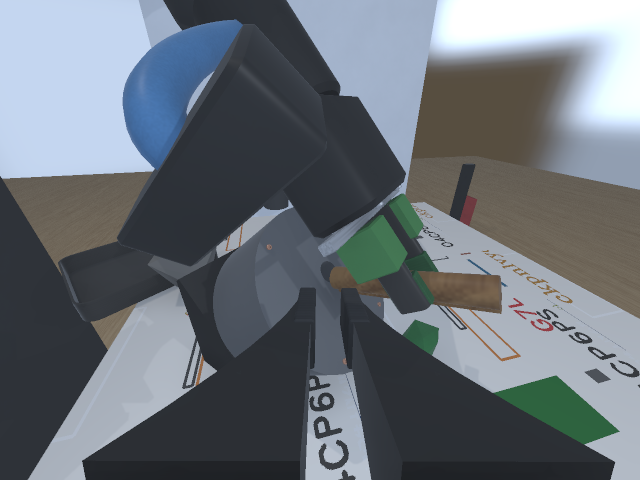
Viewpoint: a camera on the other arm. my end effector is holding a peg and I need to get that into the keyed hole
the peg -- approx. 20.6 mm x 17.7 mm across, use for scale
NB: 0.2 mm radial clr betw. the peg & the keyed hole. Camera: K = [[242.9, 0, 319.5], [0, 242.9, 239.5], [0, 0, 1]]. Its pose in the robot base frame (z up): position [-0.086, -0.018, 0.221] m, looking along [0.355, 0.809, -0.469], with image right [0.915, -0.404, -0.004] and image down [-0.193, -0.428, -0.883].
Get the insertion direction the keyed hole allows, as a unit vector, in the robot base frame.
[-0.42, 0.64, -0.64]

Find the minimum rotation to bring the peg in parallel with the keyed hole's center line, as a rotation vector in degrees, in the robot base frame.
[-19, -10, 3]

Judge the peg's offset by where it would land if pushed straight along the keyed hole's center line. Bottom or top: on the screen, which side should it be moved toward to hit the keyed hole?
top

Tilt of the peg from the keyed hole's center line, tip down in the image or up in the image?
up

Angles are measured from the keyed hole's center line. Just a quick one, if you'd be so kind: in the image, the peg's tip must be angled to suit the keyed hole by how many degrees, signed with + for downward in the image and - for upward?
+21°

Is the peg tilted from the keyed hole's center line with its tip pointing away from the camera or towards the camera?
towards

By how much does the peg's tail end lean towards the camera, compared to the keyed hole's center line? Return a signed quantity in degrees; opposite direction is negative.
-2

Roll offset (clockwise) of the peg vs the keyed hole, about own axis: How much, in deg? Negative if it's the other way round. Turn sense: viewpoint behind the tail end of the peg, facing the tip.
-1

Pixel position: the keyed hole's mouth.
(329, 271)

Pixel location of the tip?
(336, 277)

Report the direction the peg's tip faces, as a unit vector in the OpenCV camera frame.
[-0.76, 0.03, 0.65]

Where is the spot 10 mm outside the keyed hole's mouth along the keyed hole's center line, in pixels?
(337, 268)

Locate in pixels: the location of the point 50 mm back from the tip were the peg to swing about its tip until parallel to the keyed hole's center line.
(389, 256)

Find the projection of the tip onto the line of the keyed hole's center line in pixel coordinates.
(333, 269)

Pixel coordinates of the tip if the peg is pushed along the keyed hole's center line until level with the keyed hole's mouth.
(331, 279)
